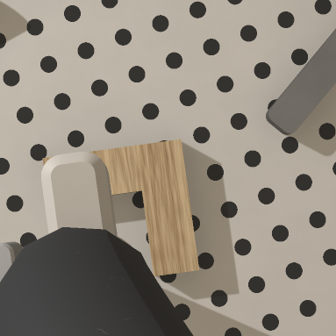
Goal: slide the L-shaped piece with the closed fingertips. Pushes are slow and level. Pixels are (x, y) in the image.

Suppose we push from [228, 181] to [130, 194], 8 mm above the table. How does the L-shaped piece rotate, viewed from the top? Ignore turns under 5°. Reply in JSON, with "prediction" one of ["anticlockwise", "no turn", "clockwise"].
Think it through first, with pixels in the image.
In the image, it goes mostly left.
The center of mass is at [136, 194].
The push's line passes through the center of mass.
Pushing left, through the center of mass, slides it with almost no turn.
Answer: {"prediction": "no turn"}
